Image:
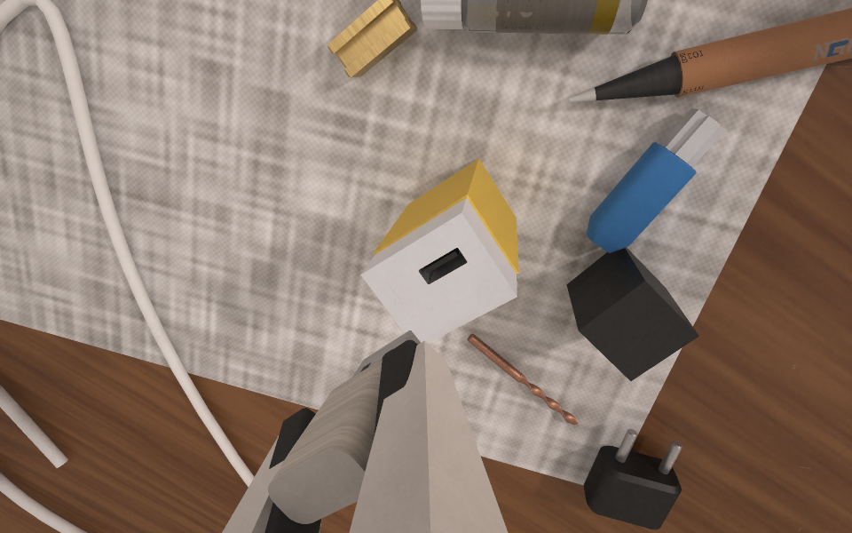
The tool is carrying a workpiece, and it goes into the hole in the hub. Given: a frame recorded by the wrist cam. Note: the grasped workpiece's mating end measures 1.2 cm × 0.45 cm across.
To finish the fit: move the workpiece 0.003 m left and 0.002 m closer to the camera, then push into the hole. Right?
Not yet. That move goes the wrong way. Tilt the workpiece's tail end 5° right, pivoting on its tip. Roll it 5° clockwise, as seen from its tail end. Shift the workpiece 0.003 m right and 0.002 m closer to the camera. Then push it straight in.
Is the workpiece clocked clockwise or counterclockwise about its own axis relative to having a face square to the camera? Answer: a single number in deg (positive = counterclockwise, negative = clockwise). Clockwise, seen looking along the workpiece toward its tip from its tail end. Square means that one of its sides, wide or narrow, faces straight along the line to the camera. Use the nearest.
-24
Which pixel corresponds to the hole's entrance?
(442, 266)
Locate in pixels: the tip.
(394, 353)
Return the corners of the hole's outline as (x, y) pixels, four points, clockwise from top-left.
(417, 270), (457, 247), (467, 262), (428, 285)
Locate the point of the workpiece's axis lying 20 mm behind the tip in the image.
(355, 422)
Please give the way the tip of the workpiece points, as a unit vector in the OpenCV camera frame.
[0.23, -0.36, 0.91]
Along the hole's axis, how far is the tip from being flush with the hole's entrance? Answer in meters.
0.040 m
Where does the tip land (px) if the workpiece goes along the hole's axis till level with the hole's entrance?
(427, 270)
